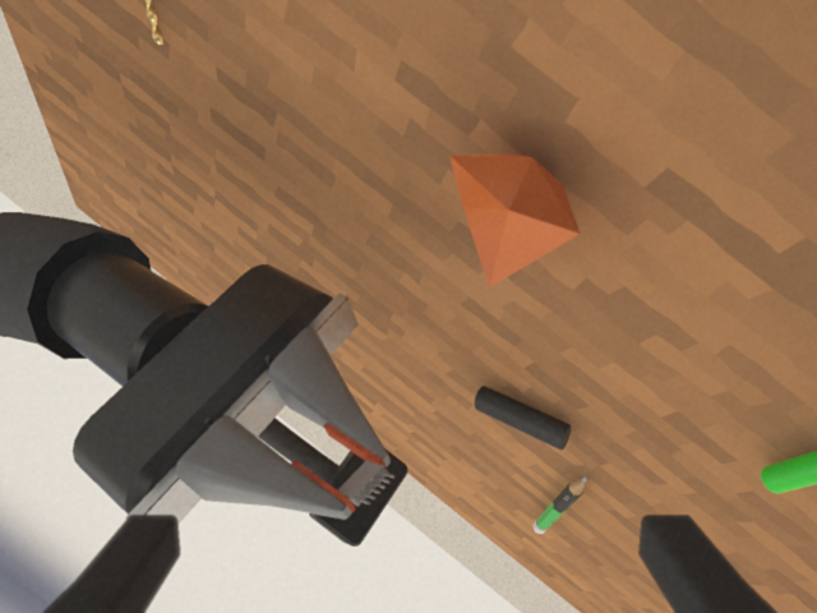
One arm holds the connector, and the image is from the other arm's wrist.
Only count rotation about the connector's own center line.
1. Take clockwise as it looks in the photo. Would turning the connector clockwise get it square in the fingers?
No
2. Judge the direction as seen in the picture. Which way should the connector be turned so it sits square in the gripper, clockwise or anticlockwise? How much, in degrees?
6.1° anticlockwise
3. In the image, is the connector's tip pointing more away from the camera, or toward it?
Toward
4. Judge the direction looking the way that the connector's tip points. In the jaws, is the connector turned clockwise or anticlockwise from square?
Anticlockwise
